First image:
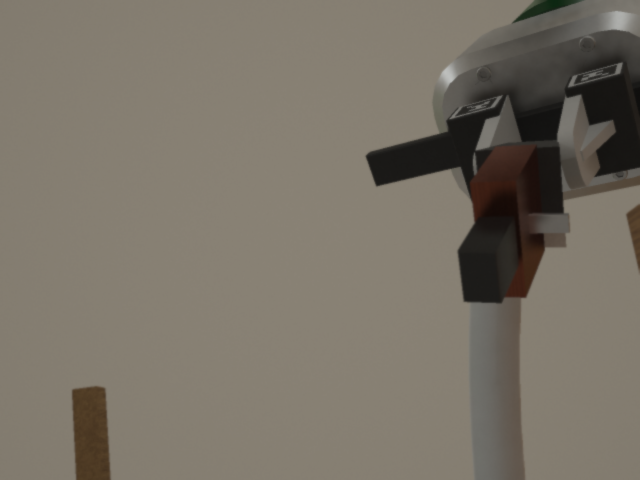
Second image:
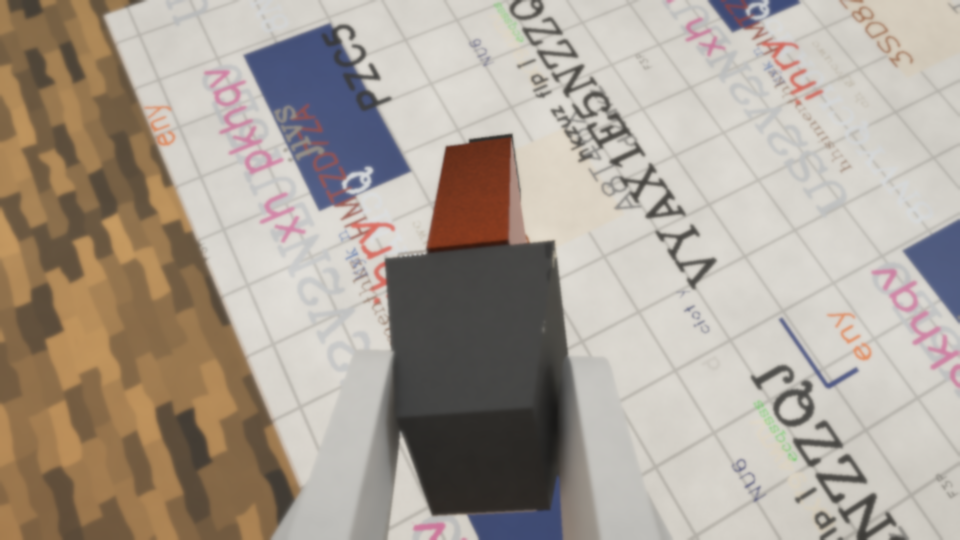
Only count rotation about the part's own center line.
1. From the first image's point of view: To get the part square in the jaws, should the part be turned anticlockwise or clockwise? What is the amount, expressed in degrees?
11° anticlockwise
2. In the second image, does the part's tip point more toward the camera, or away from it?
Away
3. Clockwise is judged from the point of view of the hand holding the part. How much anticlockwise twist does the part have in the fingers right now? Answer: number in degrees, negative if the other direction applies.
11
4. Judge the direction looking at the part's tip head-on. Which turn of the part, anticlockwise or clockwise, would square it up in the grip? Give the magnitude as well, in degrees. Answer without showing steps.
11° anticlockwise
